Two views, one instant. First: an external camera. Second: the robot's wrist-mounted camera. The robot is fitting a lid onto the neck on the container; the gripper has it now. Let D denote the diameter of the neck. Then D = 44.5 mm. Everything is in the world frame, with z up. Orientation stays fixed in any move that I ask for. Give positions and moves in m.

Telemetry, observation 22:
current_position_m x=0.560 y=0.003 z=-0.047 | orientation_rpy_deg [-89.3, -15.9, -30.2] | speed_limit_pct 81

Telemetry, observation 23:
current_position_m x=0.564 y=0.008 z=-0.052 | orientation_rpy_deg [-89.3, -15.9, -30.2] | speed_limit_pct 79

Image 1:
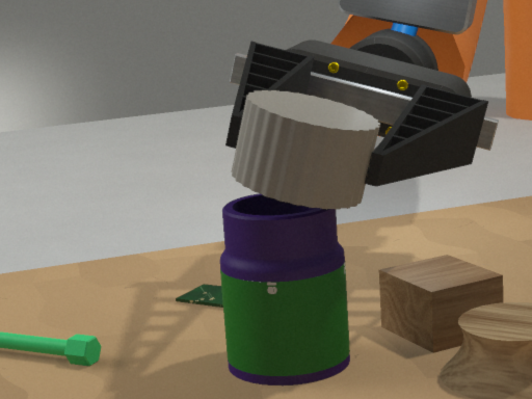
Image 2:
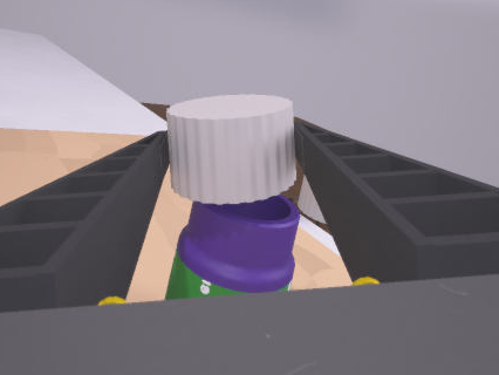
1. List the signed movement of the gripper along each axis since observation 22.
x=0.004 y=0.005 z=-0.005
